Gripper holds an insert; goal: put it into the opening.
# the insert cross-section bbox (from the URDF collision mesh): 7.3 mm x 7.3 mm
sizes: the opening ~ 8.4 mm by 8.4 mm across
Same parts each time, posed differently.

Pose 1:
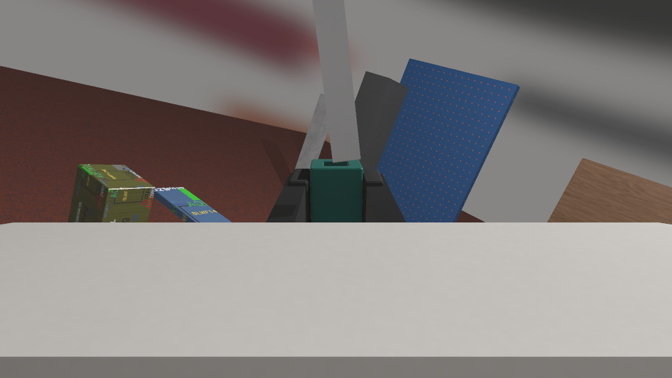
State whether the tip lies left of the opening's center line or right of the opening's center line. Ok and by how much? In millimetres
right, 3.1 mm

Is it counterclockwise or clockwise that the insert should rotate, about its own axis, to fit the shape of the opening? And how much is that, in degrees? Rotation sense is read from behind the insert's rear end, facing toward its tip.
0°

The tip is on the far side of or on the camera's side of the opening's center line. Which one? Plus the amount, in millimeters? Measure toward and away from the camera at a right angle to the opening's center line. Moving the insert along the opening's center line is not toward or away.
camera's side, 26.9 mm

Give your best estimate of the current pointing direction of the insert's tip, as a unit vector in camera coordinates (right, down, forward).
[0.12, 0.96, 0.25]

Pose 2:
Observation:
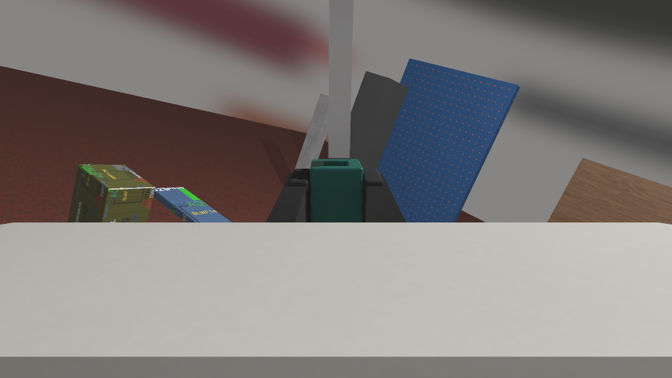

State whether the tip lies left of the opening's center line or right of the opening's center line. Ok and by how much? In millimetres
right, 1.0 mm

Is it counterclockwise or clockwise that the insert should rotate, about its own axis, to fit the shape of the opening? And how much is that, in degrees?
counterclockwise, 1°

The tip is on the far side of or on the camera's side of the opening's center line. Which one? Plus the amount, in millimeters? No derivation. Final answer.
far side, 2.6 mm

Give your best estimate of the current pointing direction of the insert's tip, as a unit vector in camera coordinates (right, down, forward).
[-0.01, 0.95, 0.31]

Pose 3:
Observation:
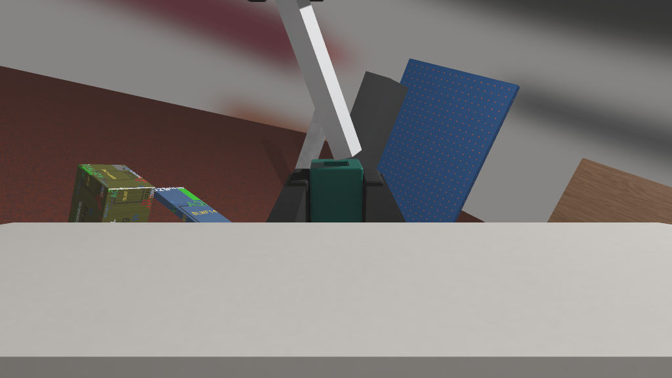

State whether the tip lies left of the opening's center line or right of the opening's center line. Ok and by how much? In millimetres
right, 4.4 mm

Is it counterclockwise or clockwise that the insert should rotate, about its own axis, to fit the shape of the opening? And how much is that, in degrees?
counterclockwise, 33°

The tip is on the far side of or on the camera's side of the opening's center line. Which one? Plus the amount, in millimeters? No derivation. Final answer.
far side, 0.6 mm

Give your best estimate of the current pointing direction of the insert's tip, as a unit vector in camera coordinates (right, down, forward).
[0.34, 0.90, 0.26]

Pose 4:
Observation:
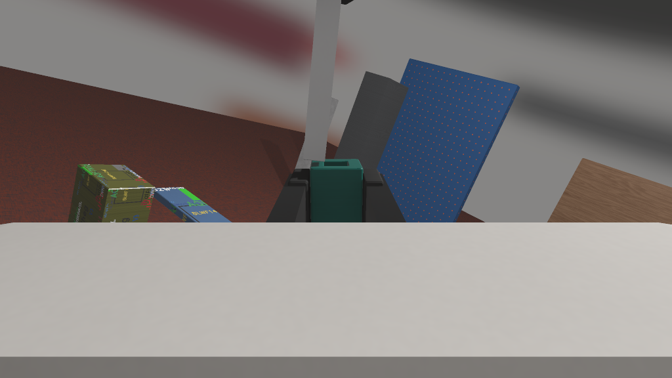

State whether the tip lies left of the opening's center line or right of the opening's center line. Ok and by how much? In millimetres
left, 7.4 mm

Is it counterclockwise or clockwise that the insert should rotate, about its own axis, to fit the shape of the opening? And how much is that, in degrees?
counterclockwise, 1°

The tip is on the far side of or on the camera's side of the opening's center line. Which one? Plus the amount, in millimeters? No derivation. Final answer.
camera's side, 0.4 mm

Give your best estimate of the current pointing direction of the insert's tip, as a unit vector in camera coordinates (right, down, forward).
[-0.11, 0.96, 0.26]

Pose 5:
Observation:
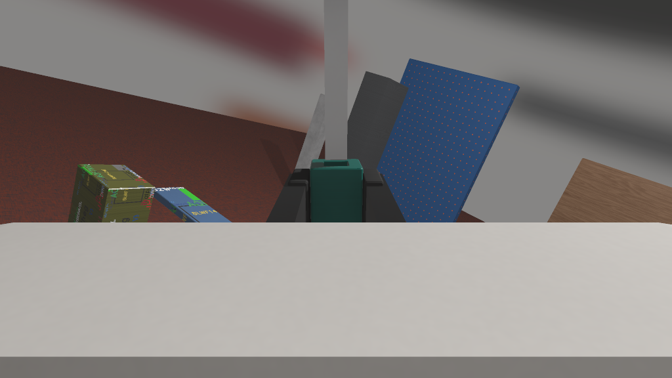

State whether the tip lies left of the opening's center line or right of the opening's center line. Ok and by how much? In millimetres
0.0 mm

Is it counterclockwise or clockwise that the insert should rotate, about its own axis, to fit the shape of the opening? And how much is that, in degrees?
0°

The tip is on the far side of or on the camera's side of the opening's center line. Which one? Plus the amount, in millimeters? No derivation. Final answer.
0.0 mm

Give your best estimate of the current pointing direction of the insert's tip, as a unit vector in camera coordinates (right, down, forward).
[0.00, 0.97, 0.26]

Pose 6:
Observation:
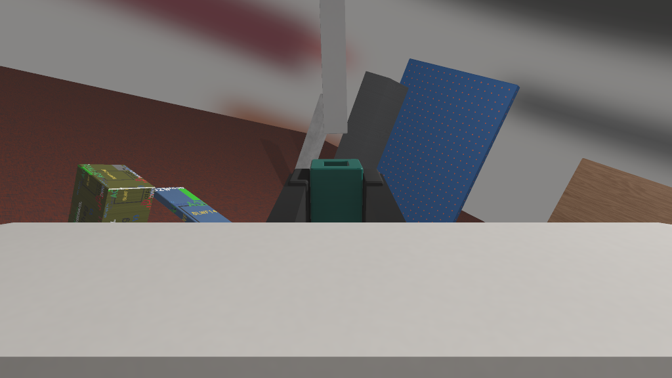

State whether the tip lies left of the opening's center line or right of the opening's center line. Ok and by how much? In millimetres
left, 0.2 mm

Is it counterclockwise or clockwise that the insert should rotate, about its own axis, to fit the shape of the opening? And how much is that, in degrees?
clockwise, 1°

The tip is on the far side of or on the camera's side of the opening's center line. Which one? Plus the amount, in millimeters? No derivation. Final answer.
camera's side, 6.5 mm

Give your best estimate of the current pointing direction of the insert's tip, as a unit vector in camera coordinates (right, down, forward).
[0.03, 0.98, 0.20]

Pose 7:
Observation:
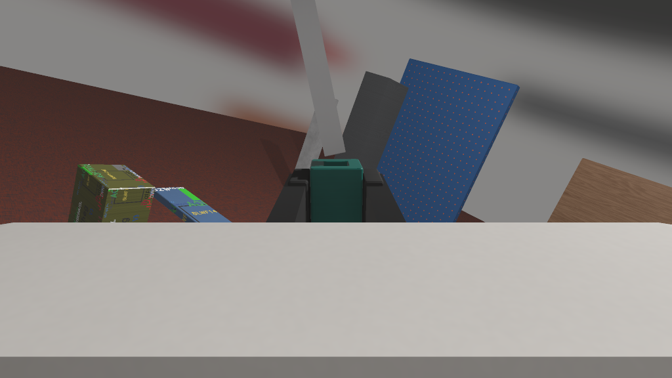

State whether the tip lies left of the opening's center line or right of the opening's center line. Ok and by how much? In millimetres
left, 0.4 mm

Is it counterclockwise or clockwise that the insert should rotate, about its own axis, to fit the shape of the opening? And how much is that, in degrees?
clockwise, 1°

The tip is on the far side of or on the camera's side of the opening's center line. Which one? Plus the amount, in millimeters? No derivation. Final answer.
far side, 2.8 mm

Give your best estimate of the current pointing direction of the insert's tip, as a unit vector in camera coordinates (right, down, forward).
[0.20, 0.94, 0.28]

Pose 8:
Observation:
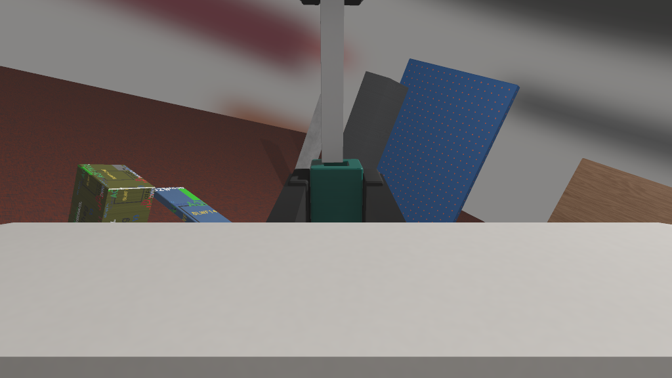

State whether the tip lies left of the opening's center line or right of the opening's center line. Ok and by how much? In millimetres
left, 1.4 mm

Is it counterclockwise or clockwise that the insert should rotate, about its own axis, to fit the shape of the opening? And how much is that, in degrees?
clockwise, 2°

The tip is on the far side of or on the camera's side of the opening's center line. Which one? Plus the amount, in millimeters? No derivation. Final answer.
far side, 3.9 mm

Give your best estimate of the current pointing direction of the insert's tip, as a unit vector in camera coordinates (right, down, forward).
[0.00, 0.97, 0.26]
